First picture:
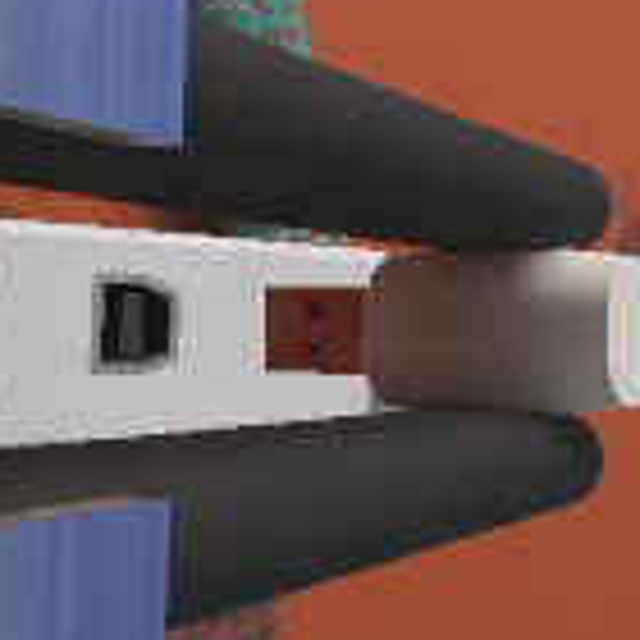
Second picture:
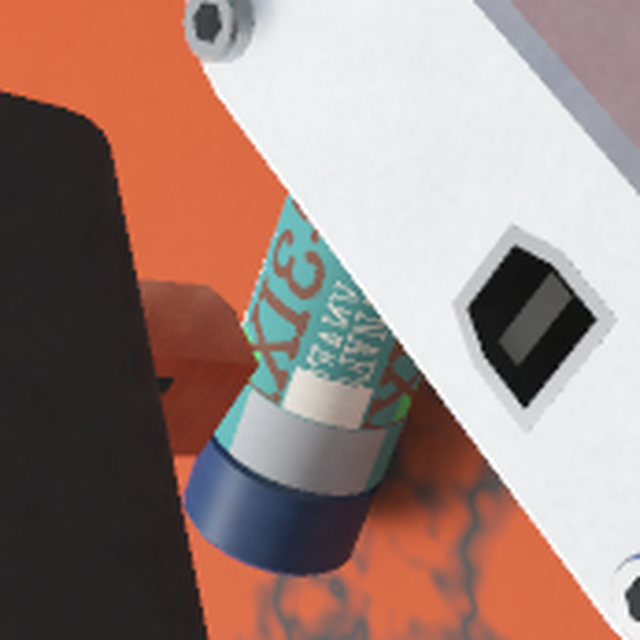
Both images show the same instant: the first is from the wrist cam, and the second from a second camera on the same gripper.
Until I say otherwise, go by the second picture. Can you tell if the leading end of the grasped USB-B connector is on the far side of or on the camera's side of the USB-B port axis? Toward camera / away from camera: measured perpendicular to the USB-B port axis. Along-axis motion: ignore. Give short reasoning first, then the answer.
The second picture: leading end at [211, 364], USB-B port at [525, 320]
The first picture: leading end at [290, 329], USB-B port at [136, 324]
Let g be the gap along the axis, d the offset away from the second picture's camera, and s the offset downward in the second picture
s ≈ 0.8 mm
In the second picture it looks 17.3 mm out along the axis: 0.68 g + 0.73 d = 17.3
In the first picture it looks 0.1 mm across the axis (down is positive): -0.79 d - 0.62 s = 0.1
Solving: g = 26.3 mm, d = -0.8 mm
=> Camera's side
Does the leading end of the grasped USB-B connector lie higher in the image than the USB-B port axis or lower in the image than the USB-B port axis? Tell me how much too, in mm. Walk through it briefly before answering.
Leading end at [211, 364], USB-B port at [525, 320]
Gap along the axis ≈ 26.3 mm
Pushed straight in, it lands at [535, 331]
Its miss has a component of 12.0 px down in the image
Scale that way ≈ 16.0 px/mm
Offset = 12.0 / 16.0 = 0.8 mm
=> Lower, 0.8 mm
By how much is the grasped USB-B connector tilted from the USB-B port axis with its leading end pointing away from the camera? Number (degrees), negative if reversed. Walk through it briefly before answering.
If it were straight, the grasped USB-B connector would be seen about 49° from end-on
It's seen about 59° from end-on
Its tail end leans 59 - 49 = 10° away from the camera, so its leading end points towards the camera
=> -10
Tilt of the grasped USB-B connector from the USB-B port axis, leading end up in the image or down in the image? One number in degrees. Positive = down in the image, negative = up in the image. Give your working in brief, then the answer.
Leading end at [211, 364]
10 mm back along its center line: [56, 351]
If it were straight, that would be at [72, 378]
The difference has a component of 28.5 px up in the image
At about 17.88 px/mm, that's 28.5 / 17.88 = 1.6 mm
Its tail end leans asin(1.6 / 10) = 9° that way, so its leading end points down in the image
=> 9
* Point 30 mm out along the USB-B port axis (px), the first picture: [325, 330]
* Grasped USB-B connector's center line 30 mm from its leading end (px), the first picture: [569, 331]
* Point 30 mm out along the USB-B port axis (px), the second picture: [151, 357]
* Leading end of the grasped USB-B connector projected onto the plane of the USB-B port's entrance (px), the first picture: [127, 324]
